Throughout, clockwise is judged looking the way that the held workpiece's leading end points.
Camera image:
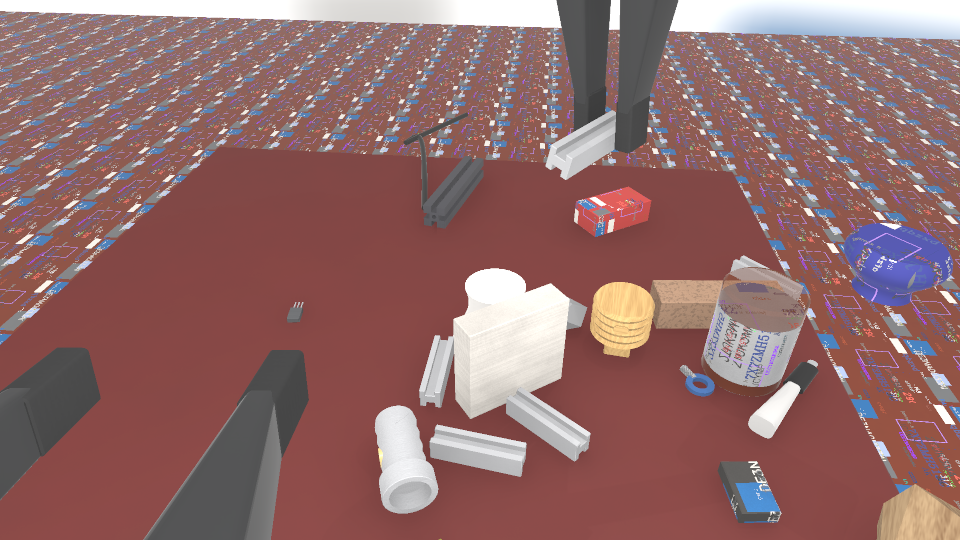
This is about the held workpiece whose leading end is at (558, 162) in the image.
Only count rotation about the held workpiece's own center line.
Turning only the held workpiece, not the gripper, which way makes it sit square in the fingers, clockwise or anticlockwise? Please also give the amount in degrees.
18 degrees clockwise
